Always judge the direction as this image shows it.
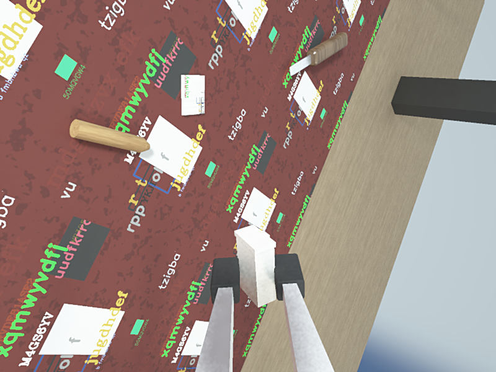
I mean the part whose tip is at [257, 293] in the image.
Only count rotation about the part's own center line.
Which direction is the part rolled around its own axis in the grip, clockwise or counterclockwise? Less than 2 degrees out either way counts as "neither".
Counterclockwise
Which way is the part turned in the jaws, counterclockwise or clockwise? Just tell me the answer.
Counterclockwise
